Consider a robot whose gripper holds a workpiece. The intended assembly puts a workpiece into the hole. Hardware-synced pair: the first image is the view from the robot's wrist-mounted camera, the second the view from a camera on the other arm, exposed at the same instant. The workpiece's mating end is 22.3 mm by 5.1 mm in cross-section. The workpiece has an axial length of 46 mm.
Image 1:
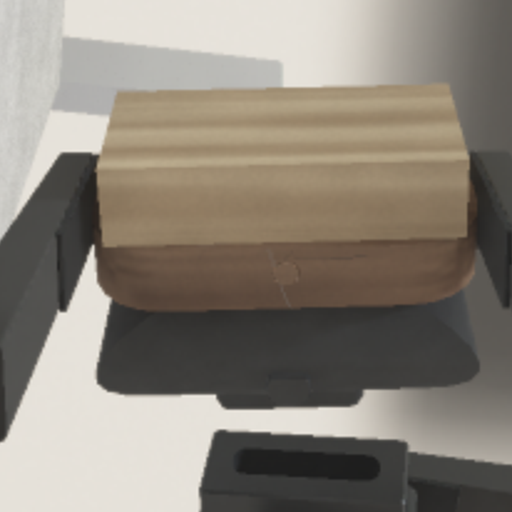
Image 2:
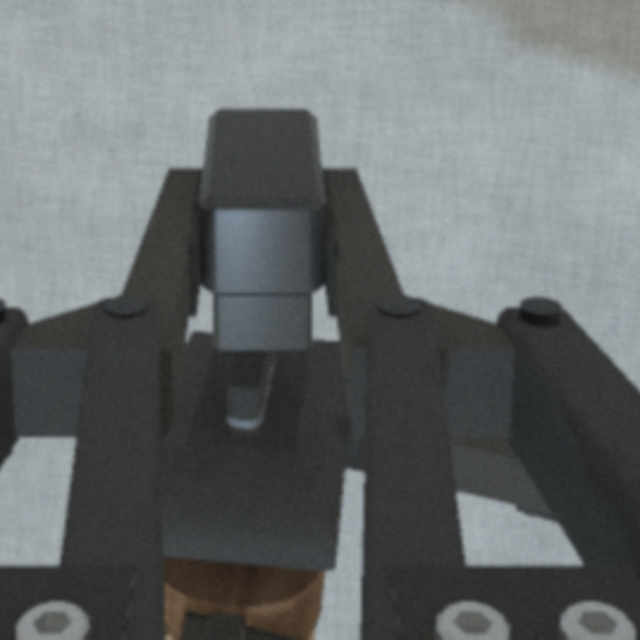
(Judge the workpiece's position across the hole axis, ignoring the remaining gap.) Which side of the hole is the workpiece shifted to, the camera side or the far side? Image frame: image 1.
The far side, 1.9 mm.
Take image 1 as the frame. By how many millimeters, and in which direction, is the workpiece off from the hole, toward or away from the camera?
1.9 mm away from the camera
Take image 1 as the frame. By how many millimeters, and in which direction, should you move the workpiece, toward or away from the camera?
1.9 mm toward the camera
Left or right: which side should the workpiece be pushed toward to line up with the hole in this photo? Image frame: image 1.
right
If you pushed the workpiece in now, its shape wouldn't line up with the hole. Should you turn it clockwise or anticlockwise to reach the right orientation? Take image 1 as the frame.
Turn it clockwise.
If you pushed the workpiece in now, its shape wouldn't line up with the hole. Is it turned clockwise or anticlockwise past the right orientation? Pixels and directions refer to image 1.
It's turned anticlockwise past it.
